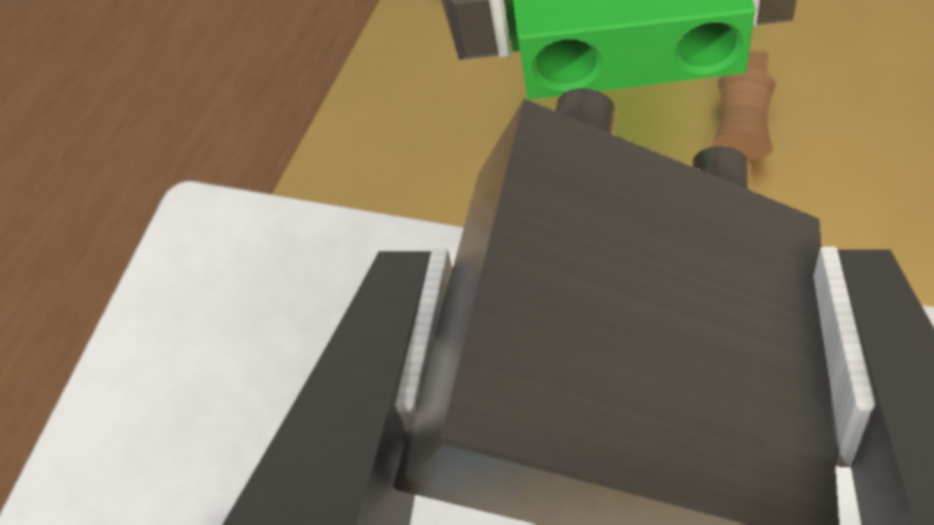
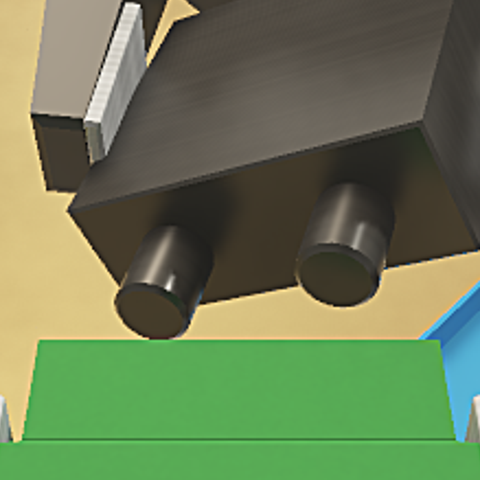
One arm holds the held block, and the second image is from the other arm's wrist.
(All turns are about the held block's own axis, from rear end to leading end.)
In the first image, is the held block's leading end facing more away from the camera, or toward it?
Away
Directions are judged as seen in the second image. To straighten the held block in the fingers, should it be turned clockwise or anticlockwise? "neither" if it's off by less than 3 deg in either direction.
Clockwise
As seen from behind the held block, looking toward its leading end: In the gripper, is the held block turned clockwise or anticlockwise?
Clockwise
